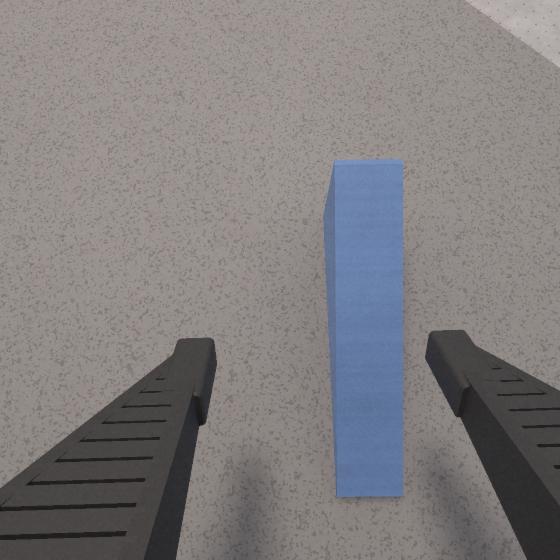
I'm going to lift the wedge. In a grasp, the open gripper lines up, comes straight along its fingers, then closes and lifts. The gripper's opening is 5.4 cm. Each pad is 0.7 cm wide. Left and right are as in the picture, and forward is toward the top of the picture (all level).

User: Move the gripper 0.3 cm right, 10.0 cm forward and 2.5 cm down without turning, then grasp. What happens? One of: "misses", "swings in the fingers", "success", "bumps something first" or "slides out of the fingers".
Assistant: misses
